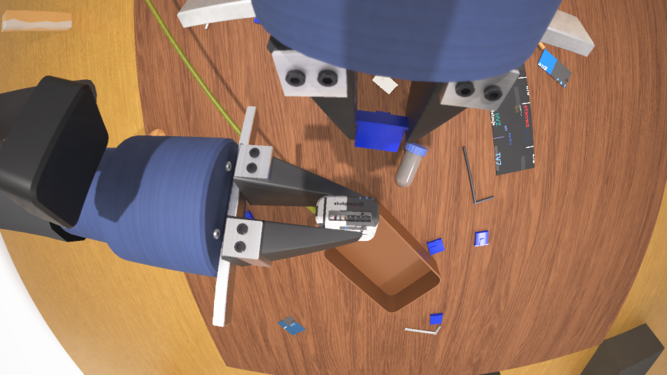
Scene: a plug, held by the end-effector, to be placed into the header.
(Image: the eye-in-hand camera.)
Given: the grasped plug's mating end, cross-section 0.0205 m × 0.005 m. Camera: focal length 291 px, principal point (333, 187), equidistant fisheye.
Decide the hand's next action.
Tilt the plug's tail end 4° to the left, pivoting on its leading end. Twist it 4° anticlockwise, as seen from its tail end. Move the plug 10.6 mm to the left and 32.2 mm nearer to the camera. Then slide it straight in.
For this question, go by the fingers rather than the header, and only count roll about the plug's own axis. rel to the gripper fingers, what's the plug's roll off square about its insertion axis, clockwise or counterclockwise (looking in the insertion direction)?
clockwise
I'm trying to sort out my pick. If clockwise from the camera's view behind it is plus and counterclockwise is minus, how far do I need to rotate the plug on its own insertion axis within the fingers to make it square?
-3°
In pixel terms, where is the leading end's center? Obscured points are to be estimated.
(376, 145)
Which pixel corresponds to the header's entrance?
(350, 215)
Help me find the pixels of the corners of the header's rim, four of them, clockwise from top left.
(328, 209), (372, 211), (371, 222), (328, 220)
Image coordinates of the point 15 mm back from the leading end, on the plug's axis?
(380, 128)
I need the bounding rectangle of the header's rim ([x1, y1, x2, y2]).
[328, 209, 372, 222]
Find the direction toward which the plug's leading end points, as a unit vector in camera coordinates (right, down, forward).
[0.00, 0.37, 0.93]
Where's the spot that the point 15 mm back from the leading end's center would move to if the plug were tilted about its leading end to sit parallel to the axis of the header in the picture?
(377, 128)
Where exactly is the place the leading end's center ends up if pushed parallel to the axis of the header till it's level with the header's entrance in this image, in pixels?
(374, 156)
